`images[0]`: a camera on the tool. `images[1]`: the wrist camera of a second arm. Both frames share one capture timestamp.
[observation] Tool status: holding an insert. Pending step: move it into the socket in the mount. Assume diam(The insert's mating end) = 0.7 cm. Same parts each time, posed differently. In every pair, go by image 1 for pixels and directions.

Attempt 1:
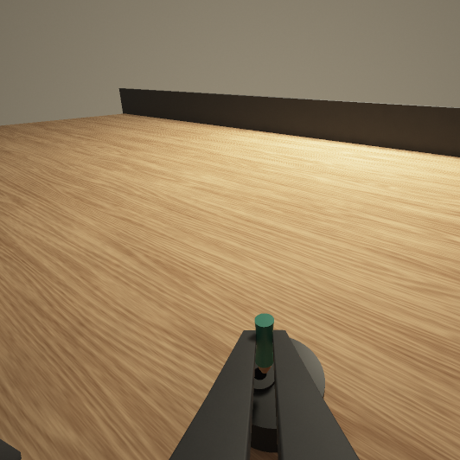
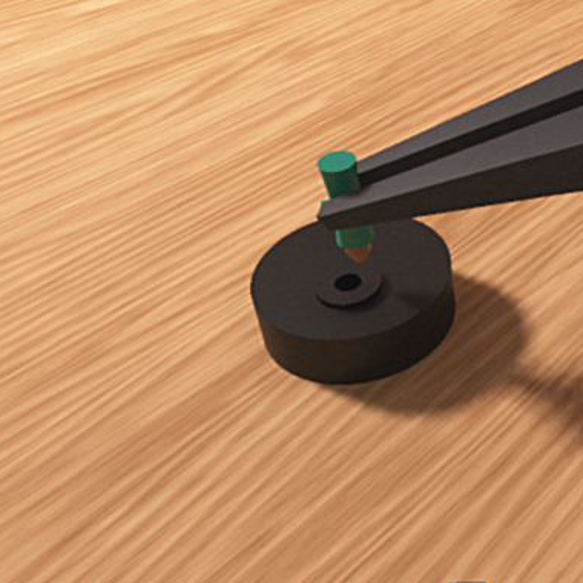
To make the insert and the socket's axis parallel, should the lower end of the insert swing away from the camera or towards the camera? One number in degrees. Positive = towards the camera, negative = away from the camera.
-3

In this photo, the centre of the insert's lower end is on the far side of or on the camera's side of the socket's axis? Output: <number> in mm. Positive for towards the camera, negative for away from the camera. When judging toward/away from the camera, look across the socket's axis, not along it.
3.8
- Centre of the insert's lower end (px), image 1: (264,371)
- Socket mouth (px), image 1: (259,373)
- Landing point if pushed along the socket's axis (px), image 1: (264,379)
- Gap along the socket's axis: 6.5 mm

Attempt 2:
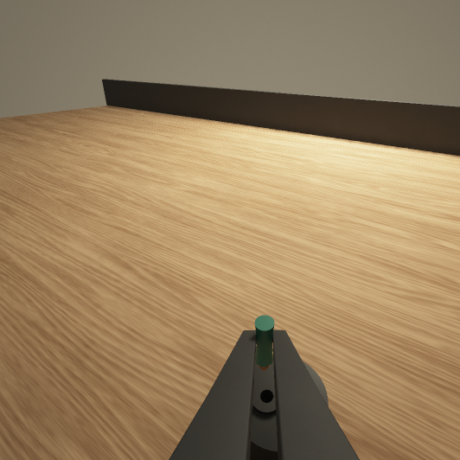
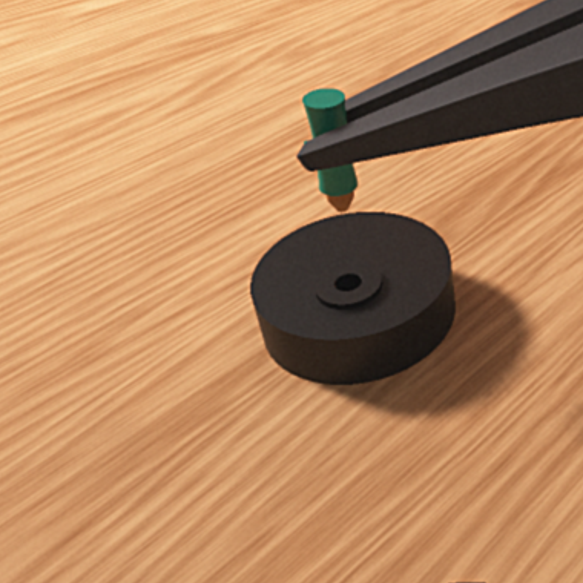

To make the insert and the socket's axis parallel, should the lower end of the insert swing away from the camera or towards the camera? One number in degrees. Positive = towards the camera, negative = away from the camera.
1

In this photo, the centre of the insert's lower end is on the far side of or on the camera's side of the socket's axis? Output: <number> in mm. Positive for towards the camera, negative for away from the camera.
3.0
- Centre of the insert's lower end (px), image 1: (263,368)
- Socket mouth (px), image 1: (266,396)
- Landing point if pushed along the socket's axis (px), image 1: (263,401)
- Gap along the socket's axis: 27.3 mm

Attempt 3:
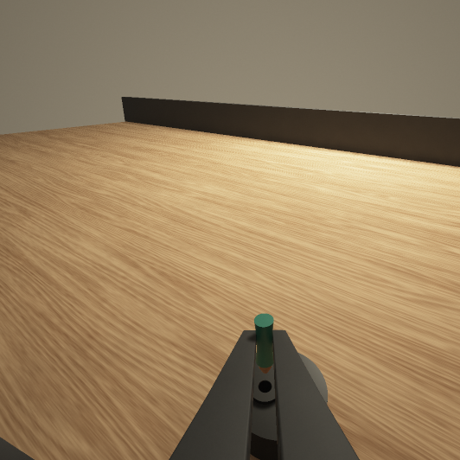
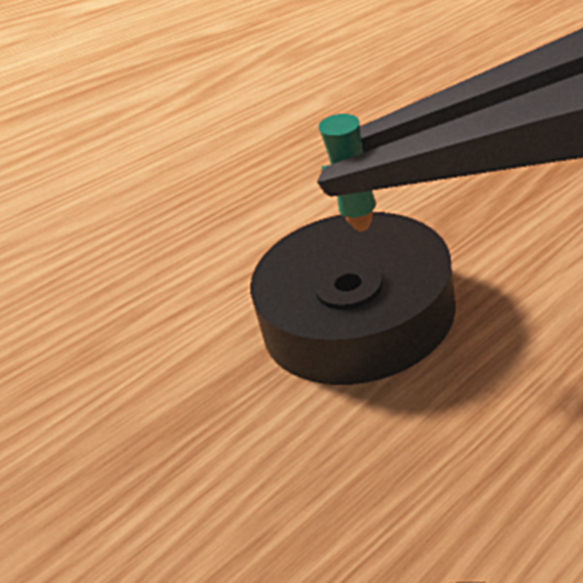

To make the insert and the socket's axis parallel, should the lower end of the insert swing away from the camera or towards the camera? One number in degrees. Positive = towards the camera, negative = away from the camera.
-2

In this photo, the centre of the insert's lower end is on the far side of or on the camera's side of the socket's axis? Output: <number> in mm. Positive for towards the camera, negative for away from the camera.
6.5
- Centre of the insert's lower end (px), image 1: (265,370)
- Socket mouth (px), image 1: (265,386)
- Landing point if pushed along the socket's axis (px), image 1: (265,397)
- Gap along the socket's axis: 19.5 mm

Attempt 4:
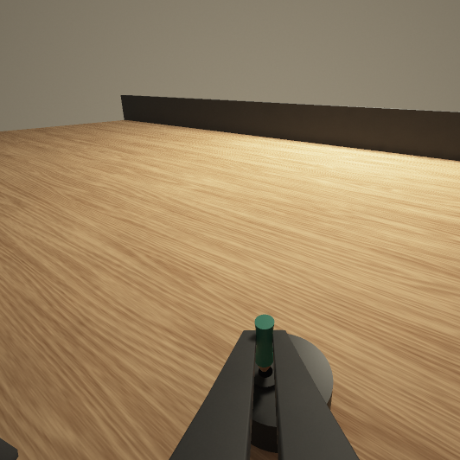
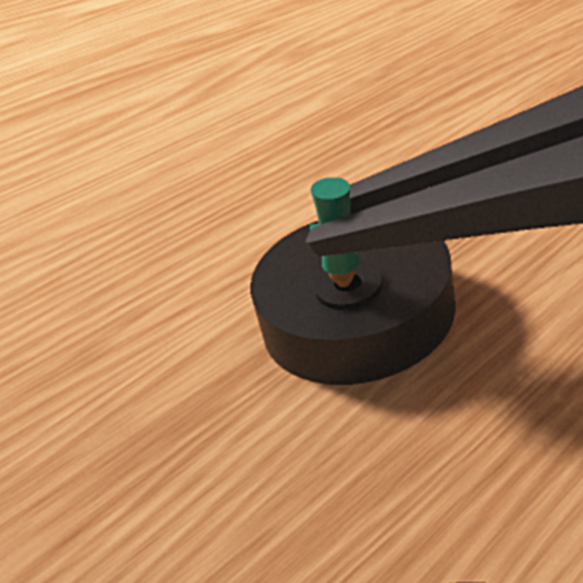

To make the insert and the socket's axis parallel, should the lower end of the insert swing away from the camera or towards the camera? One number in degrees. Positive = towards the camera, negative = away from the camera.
2

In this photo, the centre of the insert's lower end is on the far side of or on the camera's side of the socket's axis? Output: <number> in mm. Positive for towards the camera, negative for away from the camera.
-1.0
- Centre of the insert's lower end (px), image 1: (264,369)
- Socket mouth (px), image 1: (265,371)
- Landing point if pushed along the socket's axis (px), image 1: (264,369)
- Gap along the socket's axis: 0.2 mm

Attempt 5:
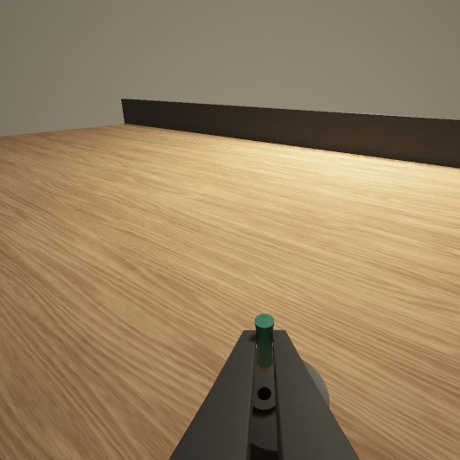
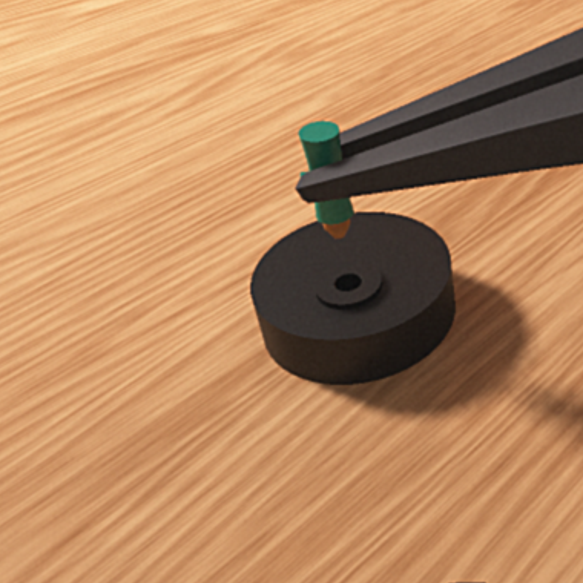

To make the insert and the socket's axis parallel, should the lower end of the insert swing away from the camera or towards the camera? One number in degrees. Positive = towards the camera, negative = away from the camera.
0

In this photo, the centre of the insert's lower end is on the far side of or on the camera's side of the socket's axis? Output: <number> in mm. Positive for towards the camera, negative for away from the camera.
0.0
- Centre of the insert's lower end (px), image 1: (264,370)
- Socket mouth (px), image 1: (264,393)
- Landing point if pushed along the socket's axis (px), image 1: (264,393)
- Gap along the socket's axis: 16.9 mm
